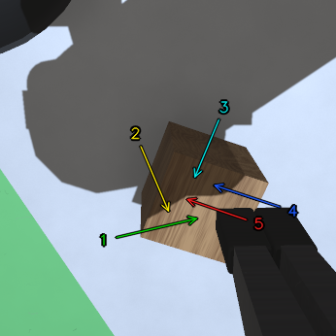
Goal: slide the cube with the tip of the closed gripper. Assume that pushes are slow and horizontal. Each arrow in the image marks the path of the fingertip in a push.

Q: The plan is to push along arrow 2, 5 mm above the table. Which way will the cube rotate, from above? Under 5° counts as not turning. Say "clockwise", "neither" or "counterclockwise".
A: counterclockwise
